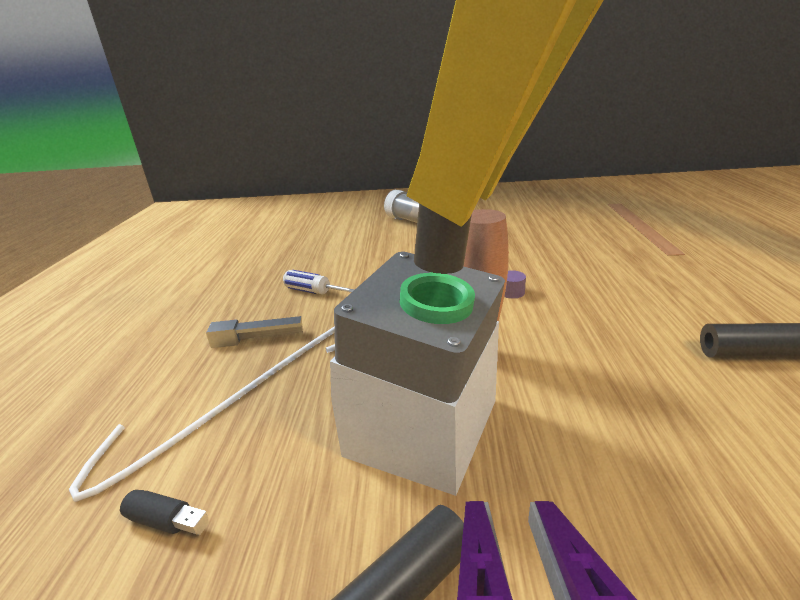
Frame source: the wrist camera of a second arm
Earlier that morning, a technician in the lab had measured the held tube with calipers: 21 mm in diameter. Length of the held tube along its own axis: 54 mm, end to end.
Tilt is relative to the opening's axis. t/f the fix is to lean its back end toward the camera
true
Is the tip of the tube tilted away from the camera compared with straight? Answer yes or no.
no
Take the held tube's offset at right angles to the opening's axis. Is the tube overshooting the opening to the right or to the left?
left
